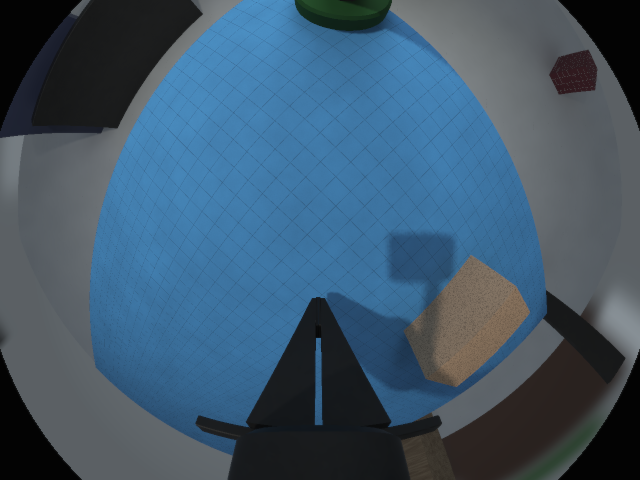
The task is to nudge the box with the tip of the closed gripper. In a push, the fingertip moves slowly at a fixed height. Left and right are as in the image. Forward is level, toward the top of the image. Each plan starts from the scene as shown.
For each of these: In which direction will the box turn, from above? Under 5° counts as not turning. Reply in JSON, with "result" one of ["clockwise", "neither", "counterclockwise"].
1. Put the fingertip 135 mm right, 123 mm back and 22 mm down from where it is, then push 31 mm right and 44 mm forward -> {"result": "counterclockwise"}
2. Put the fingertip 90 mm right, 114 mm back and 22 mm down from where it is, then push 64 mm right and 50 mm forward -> {"result": "counterclockwise"}
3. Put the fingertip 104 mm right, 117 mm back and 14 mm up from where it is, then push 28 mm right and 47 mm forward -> {"result": "neither"}
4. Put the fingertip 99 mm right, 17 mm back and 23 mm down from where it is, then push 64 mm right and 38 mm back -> {"result": "counterclockwise"}
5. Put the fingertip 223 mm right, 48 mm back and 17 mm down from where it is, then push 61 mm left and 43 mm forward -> {"result": "counterclockwise"}
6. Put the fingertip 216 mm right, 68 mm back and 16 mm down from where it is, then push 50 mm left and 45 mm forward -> {"result": "counterclockwise"}
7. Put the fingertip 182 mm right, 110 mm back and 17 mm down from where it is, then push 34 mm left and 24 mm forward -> {"result": "clockwise"}
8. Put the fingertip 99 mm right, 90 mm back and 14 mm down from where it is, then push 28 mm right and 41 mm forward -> {"result": "clockwise"}
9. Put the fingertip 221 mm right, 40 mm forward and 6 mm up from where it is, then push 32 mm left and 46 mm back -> {"result": "neither"}
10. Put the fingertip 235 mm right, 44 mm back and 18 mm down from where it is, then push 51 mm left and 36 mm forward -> {"result": "counterclockwise"}
